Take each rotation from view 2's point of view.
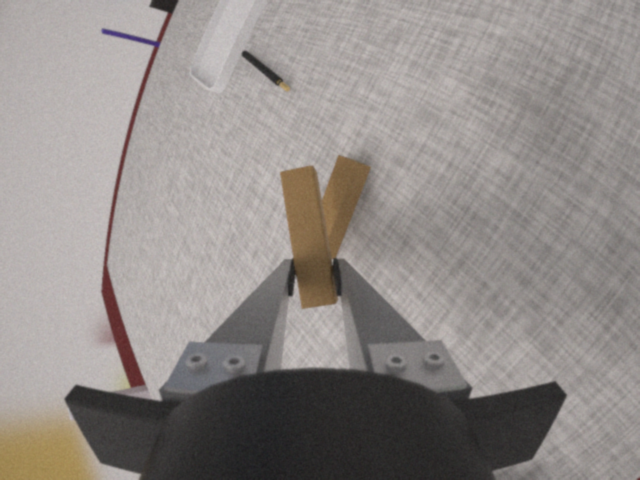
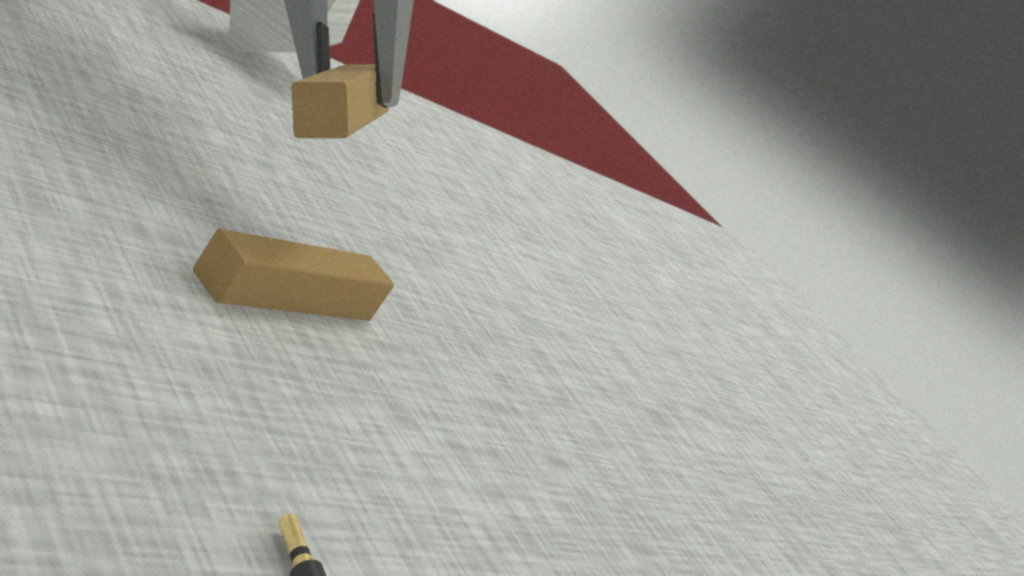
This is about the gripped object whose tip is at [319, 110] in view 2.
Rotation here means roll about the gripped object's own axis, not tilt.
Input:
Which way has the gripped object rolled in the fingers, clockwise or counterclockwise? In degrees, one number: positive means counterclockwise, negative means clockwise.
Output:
-8

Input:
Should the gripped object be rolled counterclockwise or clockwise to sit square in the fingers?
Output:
counterclockwise
